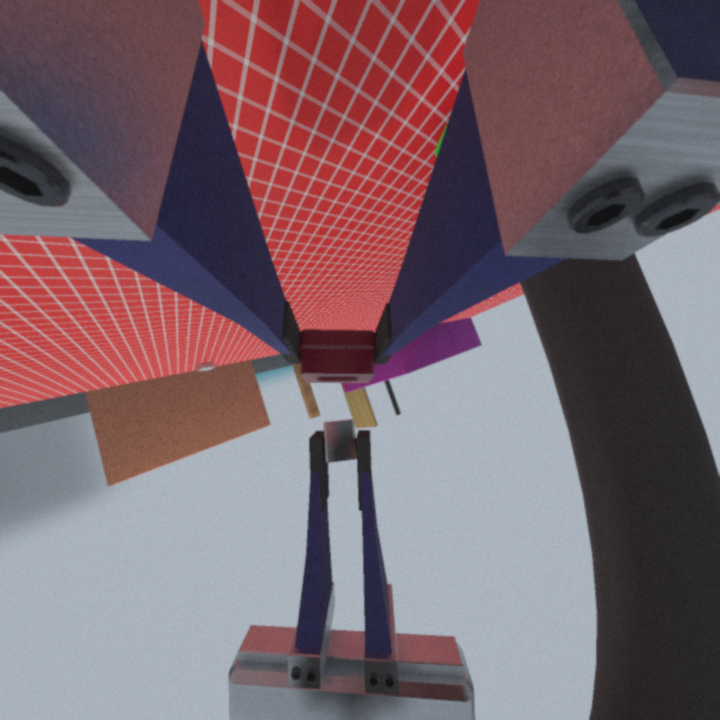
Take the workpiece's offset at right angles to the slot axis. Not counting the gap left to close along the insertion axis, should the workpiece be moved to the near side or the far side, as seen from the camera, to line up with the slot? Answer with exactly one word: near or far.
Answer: near
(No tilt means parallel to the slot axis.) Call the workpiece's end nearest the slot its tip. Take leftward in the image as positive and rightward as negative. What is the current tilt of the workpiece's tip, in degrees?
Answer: 4.9°
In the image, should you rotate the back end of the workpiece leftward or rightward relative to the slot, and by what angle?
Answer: Leftward, 4.9°
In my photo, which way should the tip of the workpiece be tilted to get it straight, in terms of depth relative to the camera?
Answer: Toward the camera
